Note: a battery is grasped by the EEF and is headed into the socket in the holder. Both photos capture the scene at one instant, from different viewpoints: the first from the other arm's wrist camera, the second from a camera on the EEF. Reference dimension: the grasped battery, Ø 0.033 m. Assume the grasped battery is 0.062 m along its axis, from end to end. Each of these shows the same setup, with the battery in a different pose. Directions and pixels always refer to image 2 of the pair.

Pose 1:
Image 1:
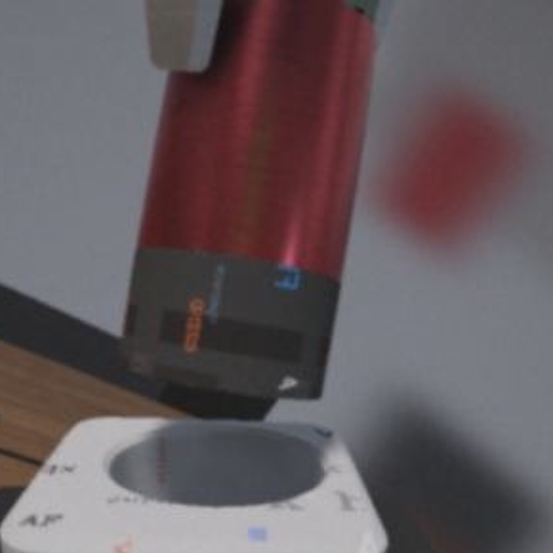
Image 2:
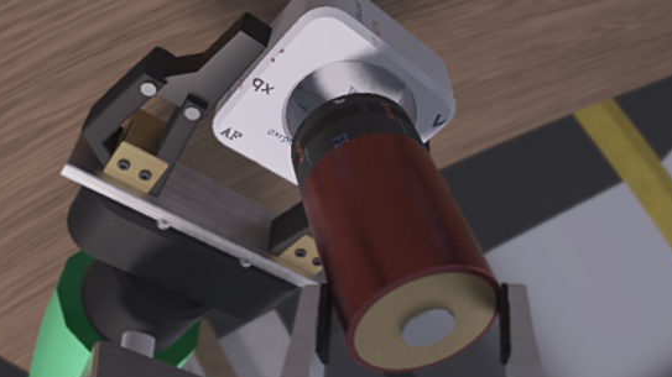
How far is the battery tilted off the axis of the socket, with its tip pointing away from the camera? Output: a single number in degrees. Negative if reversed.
1.3
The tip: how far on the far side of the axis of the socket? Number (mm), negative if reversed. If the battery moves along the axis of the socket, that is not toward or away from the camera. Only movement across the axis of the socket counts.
0
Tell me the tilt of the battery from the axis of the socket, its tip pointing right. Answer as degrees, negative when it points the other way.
-11.9
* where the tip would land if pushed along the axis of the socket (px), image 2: [351, 116]

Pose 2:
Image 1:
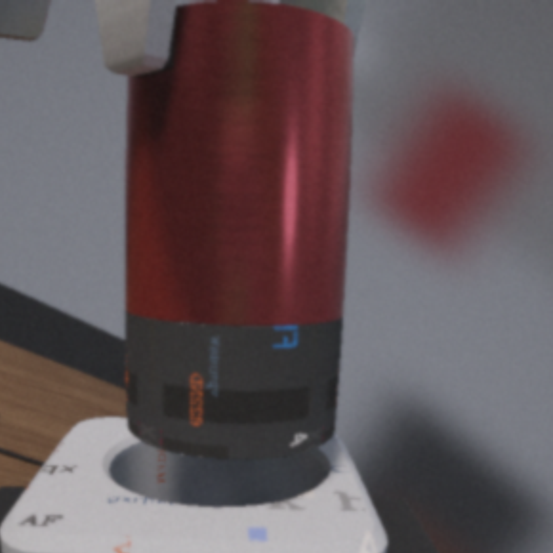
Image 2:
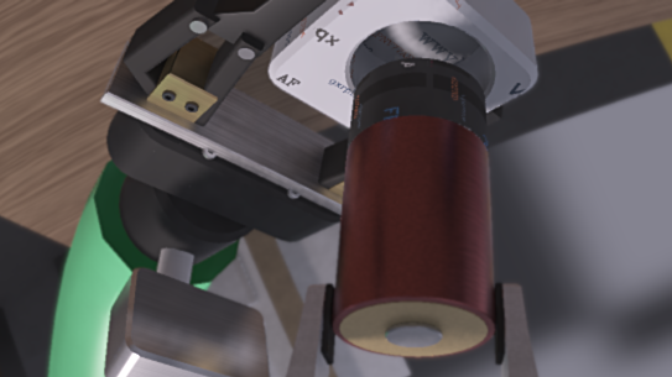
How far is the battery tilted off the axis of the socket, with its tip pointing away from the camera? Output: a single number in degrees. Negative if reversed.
0.0
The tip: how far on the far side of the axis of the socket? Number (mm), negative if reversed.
3
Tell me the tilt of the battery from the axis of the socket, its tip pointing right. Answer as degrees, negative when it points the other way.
0.0
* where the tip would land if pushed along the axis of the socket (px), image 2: [419, 84]

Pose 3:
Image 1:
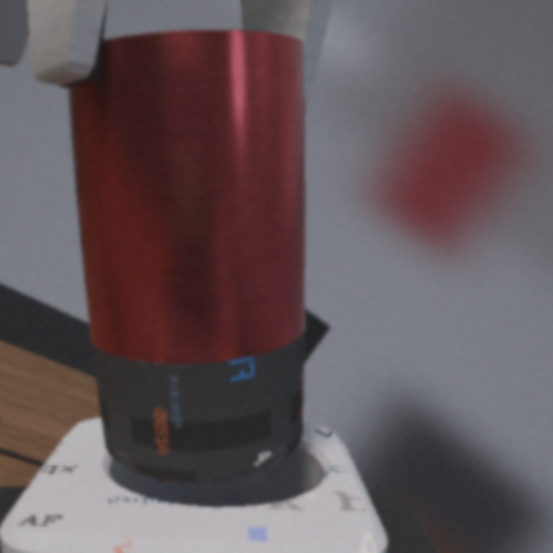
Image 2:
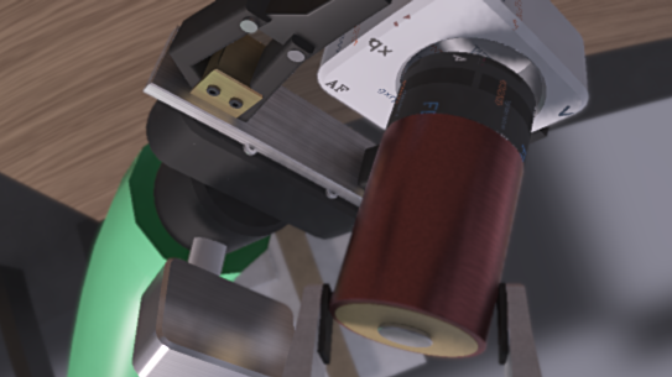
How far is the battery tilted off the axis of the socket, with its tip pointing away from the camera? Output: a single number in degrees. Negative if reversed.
-3.7
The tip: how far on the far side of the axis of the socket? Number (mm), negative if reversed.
-3
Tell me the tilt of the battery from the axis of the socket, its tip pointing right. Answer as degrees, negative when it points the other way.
8.7
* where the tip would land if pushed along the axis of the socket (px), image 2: [469, 84]

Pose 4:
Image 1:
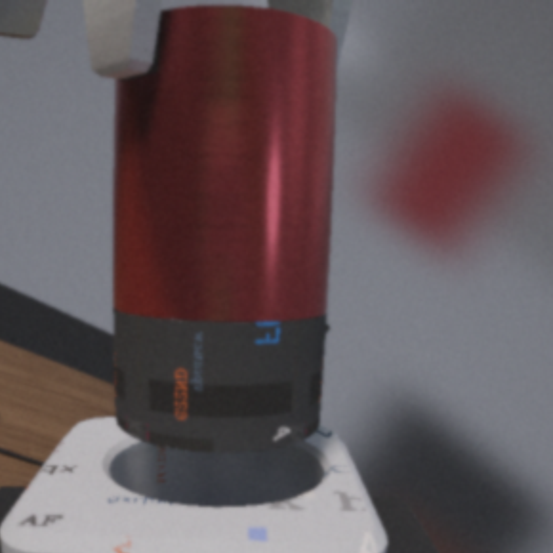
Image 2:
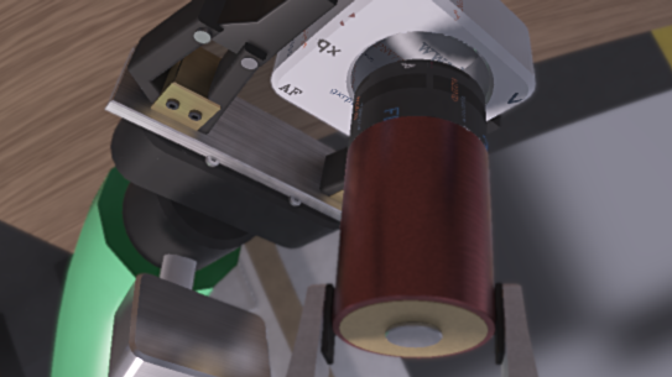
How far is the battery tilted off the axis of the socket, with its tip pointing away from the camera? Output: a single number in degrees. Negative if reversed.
0.0
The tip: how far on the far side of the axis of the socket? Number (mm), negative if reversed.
0
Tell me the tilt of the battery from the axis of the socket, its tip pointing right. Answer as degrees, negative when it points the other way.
0.0
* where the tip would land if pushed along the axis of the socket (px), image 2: [419, 86]

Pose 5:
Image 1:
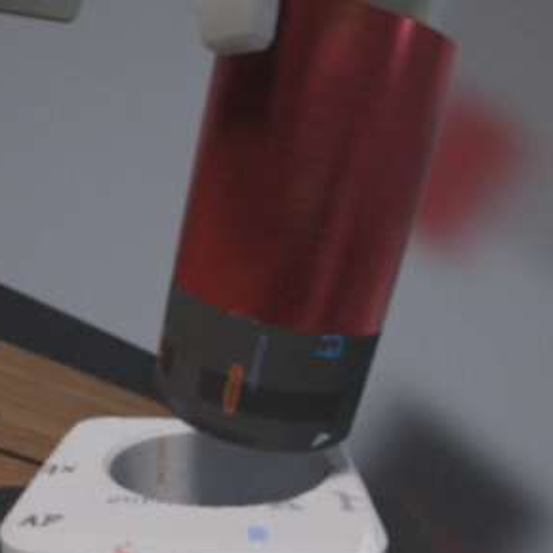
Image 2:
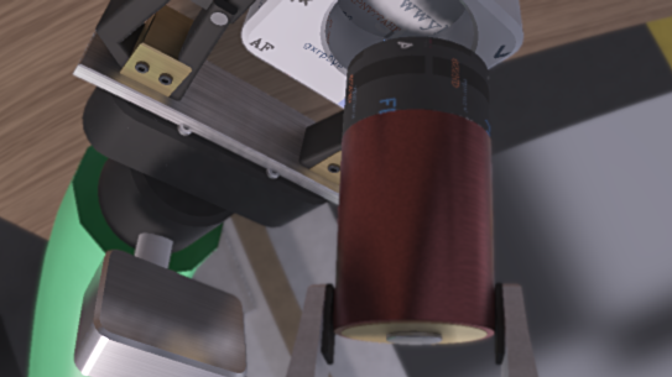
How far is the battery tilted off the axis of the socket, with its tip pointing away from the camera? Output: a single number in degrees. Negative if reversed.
-13.7
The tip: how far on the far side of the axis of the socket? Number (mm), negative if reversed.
3
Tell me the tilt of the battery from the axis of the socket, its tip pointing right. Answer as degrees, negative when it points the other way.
-1.1
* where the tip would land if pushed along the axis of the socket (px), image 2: [418, 48]

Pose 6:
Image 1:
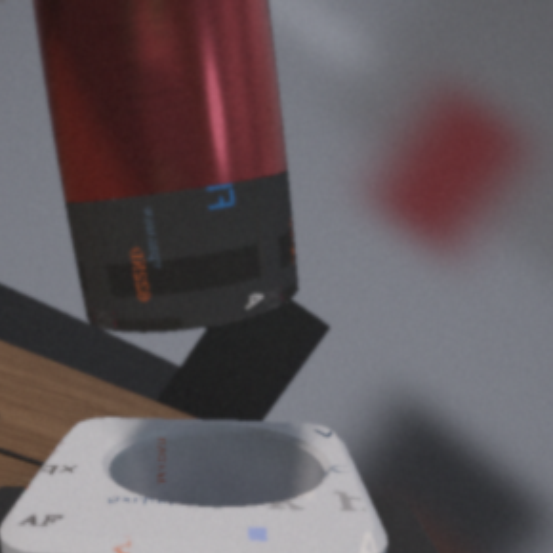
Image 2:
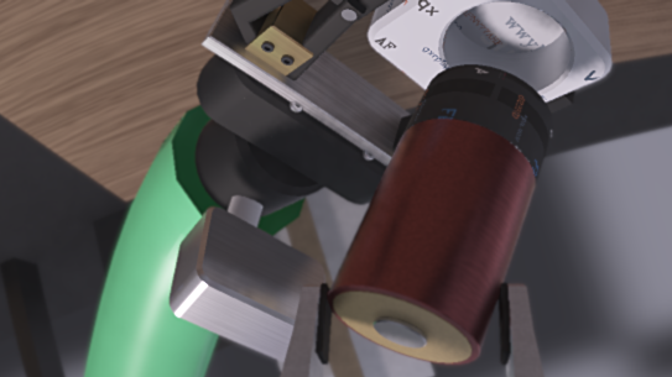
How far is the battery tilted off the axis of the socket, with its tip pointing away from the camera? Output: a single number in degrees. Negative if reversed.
0.0
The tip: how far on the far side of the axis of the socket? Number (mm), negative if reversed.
-3
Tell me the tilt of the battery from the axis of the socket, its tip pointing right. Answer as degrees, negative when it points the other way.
12.0
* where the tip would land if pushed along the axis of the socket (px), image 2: [495, 44]
